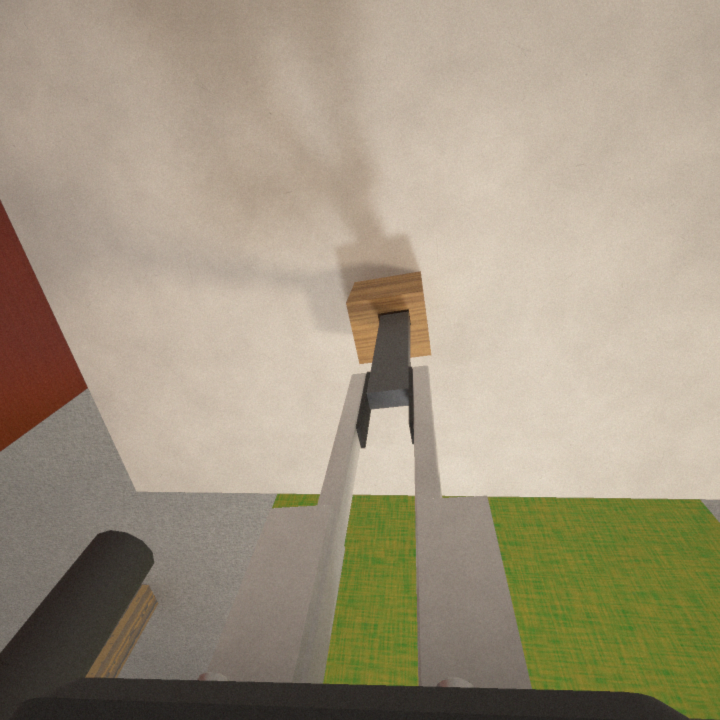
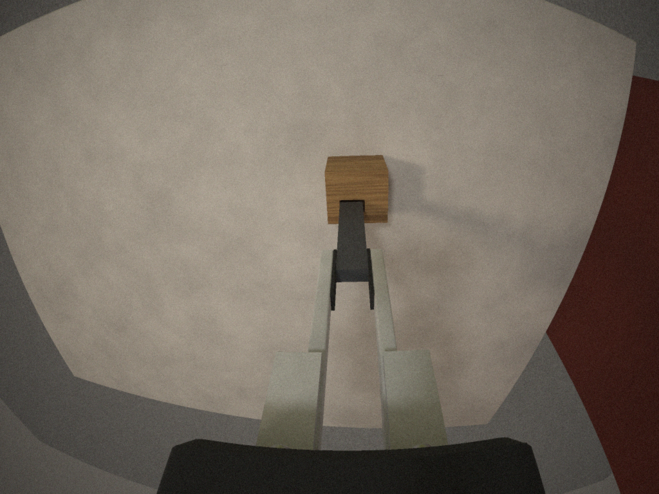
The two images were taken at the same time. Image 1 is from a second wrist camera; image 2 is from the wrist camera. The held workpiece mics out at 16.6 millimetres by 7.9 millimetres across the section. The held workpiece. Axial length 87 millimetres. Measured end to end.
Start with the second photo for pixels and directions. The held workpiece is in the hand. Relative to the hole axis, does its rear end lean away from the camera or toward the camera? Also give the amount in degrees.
Away, 0.3°
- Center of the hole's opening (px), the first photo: x=394, y=319
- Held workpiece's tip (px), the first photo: x=395, y=319
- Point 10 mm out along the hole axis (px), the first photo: x=393, y=325
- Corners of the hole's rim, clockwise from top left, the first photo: x=377, y=313, x=408, y=309, x=411, y=324, x=380, y=329
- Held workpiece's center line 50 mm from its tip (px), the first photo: x=392, y=357
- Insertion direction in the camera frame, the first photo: [0.11, -0.46, 0.88]
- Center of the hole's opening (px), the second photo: x=352, y=206
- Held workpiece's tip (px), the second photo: x=351, y=206
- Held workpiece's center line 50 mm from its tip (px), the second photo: x=351, y=240
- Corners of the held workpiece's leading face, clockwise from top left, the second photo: x=339, y=202, x=362, y=201, x=362, y=211, x=340, y=212
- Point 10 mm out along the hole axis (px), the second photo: x=352, y=211
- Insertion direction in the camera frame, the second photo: [0.05, -0.50, 0.86]
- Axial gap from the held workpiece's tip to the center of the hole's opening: 1.4 mm
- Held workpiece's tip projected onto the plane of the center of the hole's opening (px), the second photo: x=351, y=206
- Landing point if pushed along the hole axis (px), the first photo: x=395, y=318
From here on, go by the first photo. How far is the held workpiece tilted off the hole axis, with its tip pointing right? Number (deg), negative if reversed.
0.1
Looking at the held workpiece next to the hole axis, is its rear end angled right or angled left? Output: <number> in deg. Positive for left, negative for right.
0.1
